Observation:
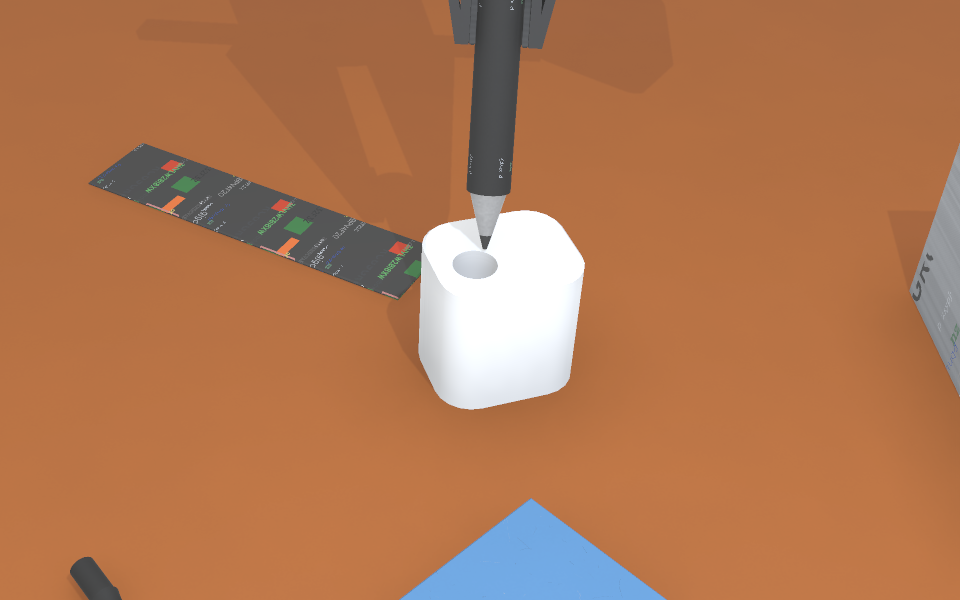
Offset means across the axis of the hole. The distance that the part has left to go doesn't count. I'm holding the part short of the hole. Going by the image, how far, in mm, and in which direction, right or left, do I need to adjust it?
3 mm, left

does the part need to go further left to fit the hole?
yes

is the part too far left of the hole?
no

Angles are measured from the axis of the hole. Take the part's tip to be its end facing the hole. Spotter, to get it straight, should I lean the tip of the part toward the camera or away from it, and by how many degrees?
Away from the camera, 20°

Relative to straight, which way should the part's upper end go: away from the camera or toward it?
Its upper end should go toward the camera.

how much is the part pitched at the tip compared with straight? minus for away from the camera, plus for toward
+20°

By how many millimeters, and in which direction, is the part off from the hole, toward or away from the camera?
7 mm away from the camera

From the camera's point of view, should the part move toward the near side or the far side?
Toward the near side.

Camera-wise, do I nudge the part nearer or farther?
nearer
